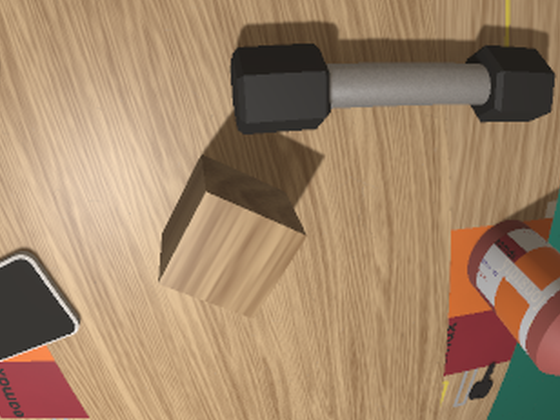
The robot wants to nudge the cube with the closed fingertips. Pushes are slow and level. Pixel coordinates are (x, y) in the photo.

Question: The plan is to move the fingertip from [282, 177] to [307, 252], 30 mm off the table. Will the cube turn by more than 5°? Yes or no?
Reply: Yes
